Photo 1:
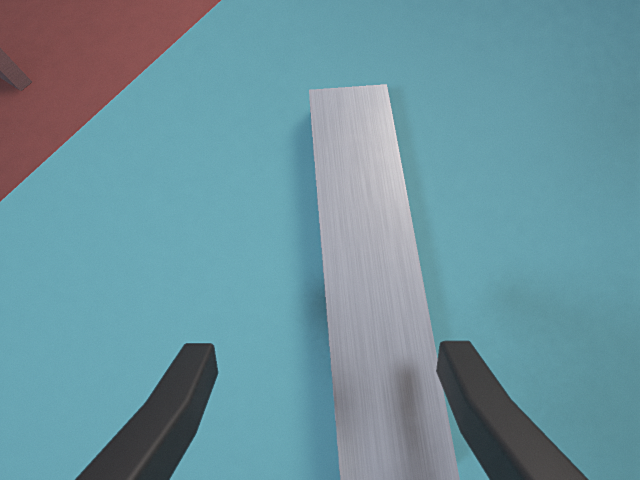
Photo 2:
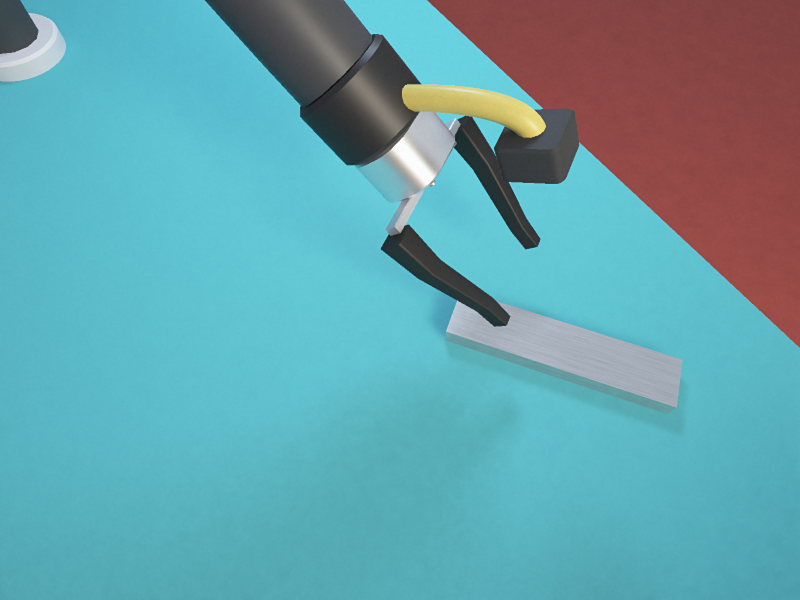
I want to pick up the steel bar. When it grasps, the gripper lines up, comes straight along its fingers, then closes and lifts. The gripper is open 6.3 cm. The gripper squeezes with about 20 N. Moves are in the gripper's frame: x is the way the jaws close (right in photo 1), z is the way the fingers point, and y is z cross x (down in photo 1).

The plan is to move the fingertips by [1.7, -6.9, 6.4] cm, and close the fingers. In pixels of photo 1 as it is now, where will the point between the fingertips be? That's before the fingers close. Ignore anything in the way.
[369, 93]

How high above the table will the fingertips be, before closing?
5.1 cm

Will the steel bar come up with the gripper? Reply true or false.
false
